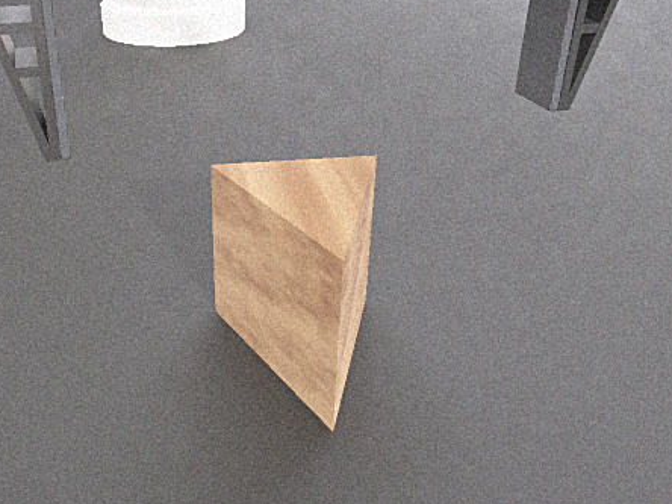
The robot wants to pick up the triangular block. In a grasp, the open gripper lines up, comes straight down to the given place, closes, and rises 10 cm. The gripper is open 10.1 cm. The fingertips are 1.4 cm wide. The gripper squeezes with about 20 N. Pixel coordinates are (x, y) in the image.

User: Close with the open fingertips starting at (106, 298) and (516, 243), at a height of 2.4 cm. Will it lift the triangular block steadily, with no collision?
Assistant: Yes
